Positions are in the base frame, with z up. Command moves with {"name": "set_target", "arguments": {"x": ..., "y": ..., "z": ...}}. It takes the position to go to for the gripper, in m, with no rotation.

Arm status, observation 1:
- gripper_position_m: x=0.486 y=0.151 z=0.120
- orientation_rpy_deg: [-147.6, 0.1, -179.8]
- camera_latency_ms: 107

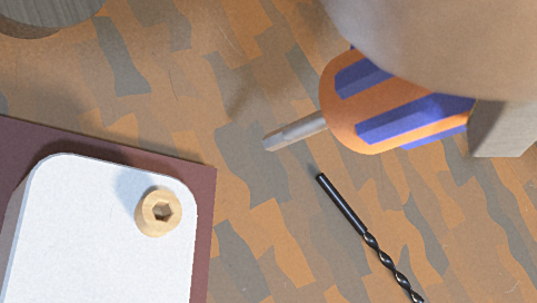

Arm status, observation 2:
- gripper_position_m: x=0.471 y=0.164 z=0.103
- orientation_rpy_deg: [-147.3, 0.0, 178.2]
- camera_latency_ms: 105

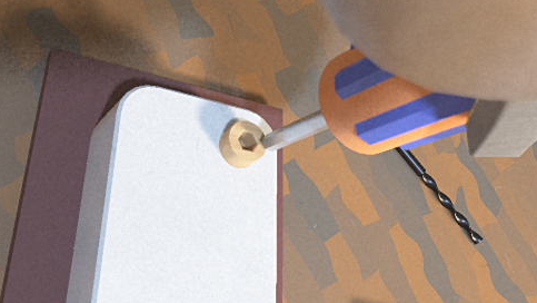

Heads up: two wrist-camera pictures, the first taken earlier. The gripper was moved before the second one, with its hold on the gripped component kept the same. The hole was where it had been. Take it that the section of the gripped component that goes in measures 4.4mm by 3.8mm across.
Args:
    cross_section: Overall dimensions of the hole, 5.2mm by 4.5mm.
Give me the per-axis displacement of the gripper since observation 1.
x=-0.015 y=0.013 z=-0.017
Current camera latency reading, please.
105 ms
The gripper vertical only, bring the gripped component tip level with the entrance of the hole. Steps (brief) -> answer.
Now at x=0.471 y=0.164 z=0.103
Move by x=0.000 y=0.000 z=-0.001
x: 0.471 + 0.000 = 0.471
y: 0.164 + 0.000 = 0.164
z: 0.103 - 0.001 = 0.102
=> {"name": "set_target", "arguments": {"x": 0.471, "y": 0.164, "z": 0.102}}
